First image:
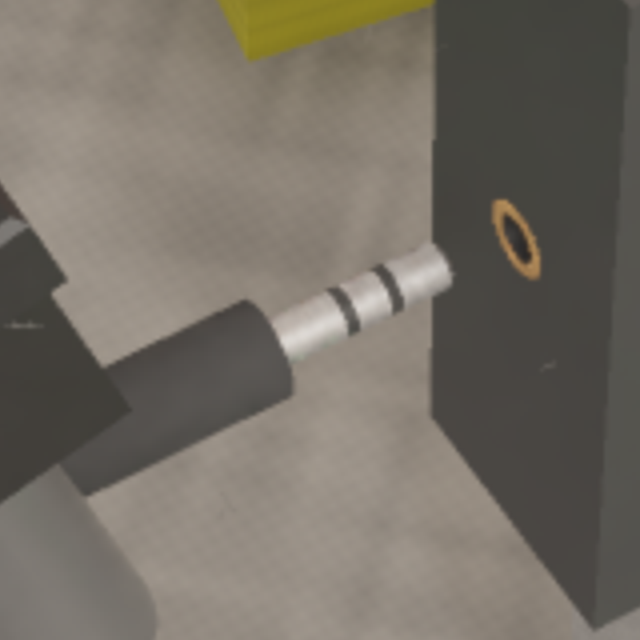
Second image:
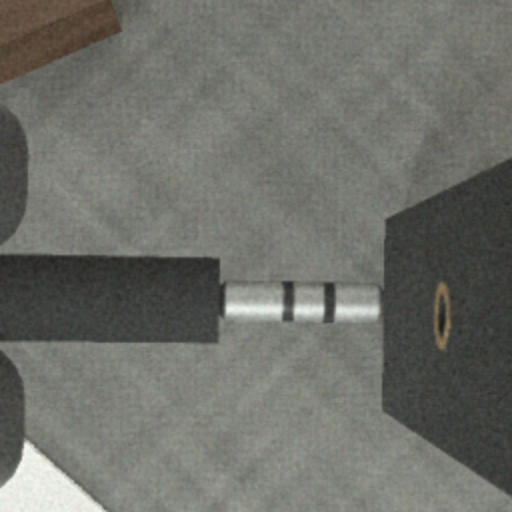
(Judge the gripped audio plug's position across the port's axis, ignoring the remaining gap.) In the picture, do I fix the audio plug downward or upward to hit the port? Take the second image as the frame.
Fix it downward in the picture.
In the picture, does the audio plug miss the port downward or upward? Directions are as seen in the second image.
It misses upward in the picture.
